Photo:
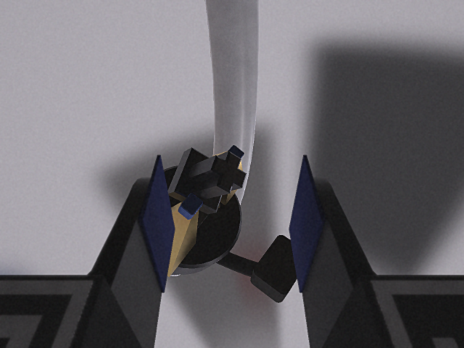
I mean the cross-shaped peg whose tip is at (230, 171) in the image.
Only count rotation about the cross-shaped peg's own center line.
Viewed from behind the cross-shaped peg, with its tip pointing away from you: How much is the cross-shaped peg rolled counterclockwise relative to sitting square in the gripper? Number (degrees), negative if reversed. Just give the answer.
-20.5

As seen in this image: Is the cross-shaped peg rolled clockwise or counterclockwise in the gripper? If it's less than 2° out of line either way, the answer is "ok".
Counterclockwise

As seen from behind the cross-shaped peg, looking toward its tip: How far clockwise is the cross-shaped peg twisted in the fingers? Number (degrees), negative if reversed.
20.5
